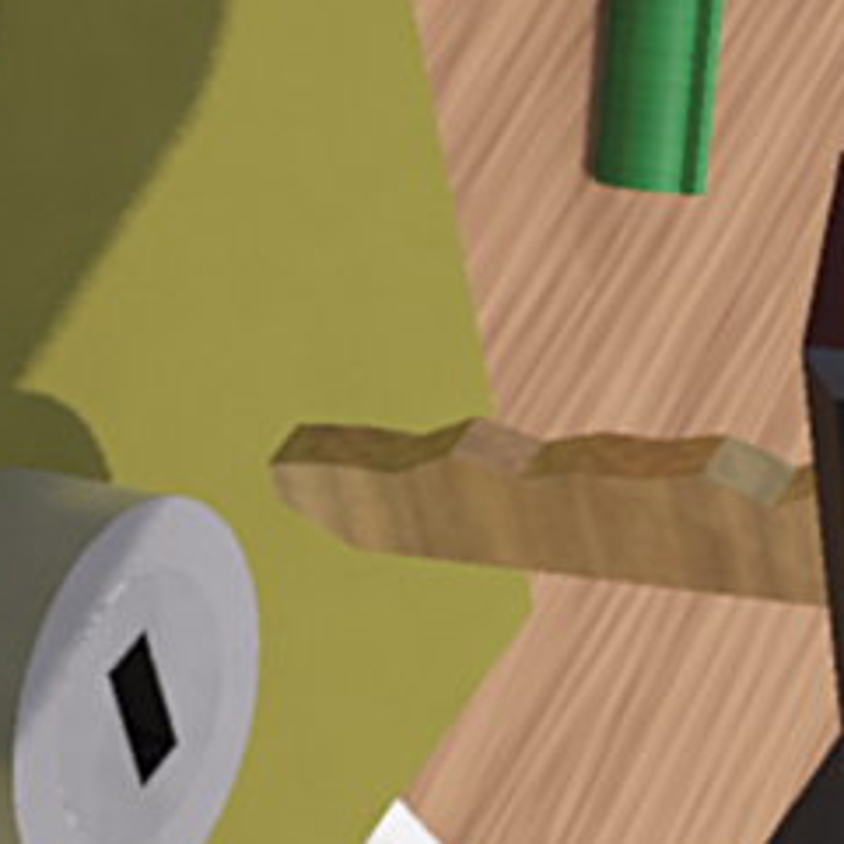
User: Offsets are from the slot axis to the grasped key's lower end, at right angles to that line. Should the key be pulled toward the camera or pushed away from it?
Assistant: pushed

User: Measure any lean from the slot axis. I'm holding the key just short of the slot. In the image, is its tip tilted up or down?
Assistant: Down

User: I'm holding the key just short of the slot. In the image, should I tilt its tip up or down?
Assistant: Up

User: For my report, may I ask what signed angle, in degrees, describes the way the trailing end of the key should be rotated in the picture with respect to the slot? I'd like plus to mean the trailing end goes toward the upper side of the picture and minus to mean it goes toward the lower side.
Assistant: -3.3°

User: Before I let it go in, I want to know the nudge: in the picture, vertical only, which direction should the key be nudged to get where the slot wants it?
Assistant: Down

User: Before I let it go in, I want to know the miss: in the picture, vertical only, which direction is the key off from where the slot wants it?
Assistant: Up
